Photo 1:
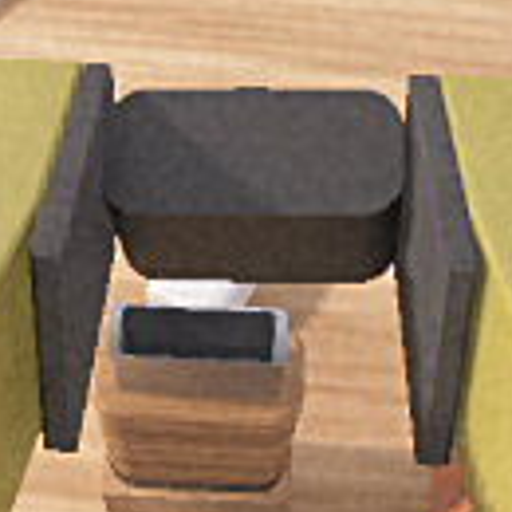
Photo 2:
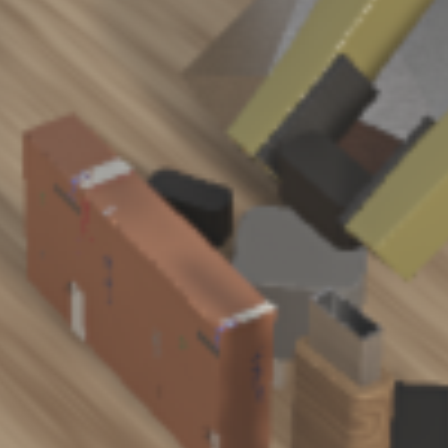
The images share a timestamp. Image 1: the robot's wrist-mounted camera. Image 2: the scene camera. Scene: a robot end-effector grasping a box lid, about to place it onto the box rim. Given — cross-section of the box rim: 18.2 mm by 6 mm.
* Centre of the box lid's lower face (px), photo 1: (260, 224)
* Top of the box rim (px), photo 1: (198, 333)
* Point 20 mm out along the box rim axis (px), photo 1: (199, 266)
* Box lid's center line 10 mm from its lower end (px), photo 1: (254, 168)
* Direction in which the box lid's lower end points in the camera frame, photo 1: [0.07, 0.45, 0.89]
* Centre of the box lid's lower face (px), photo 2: (327, 213)
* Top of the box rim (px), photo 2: (346, 313)
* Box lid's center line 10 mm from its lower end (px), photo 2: (330, 179)
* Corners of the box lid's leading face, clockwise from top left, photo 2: (271, 194), (312, 171), (384, 233), (343, 257)
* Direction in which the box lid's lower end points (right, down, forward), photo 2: [0.02, 0.70, 0.72]
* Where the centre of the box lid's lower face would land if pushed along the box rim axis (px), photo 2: (323, 305)
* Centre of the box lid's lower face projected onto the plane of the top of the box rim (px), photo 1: (249, 315)
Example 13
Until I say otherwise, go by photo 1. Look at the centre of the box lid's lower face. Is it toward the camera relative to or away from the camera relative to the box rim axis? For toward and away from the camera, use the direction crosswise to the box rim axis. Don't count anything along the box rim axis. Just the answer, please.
Away
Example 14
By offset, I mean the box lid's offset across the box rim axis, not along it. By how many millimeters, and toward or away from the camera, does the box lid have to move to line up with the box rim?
2.3 mm toward the camera.
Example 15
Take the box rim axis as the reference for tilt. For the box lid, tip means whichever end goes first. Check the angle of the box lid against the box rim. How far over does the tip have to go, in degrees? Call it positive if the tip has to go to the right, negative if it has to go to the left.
-5.6°
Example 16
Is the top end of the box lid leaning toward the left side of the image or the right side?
Left side
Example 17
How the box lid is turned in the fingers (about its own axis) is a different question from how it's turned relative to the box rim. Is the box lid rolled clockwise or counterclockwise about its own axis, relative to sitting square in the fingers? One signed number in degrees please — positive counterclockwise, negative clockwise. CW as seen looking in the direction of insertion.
-0.1
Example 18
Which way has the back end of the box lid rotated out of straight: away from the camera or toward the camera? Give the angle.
Away from the camera, 4.0°
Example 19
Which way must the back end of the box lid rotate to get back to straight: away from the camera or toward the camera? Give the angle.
Toward the camera, 4.0°
